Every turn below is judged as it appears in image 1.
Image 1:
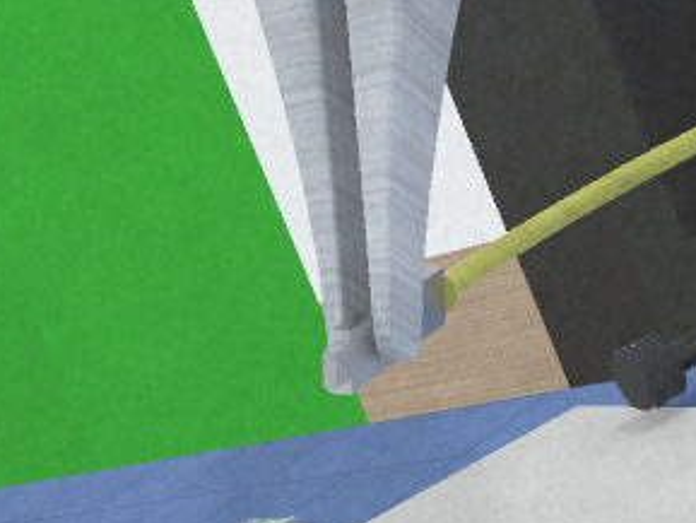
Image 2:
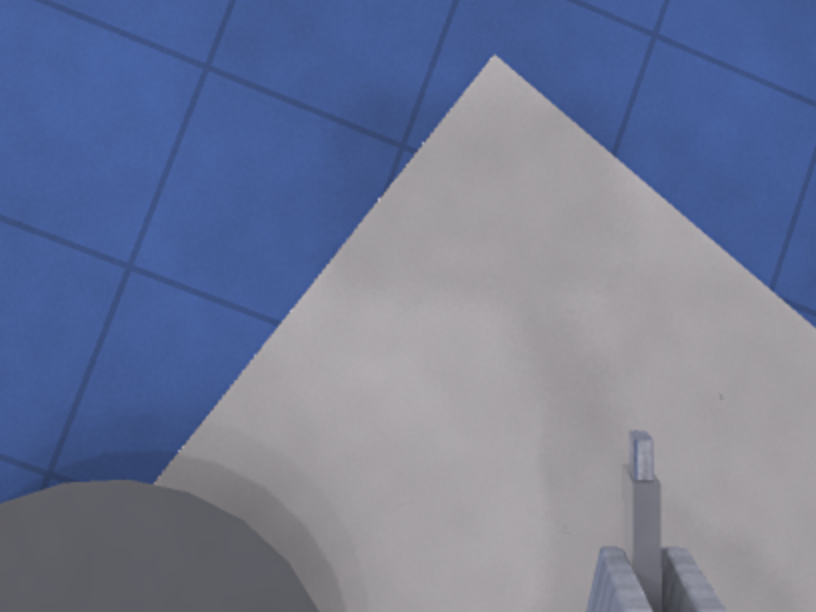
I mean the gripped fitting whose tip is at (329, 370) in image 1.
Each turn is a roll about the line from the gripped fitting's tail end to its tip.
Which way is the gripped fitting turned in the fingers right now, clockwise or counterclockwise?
clockwise
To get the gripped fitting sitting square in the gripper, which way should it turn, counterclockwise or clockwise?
counterclockwise
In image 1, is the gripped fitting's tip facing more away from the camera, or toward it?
toward
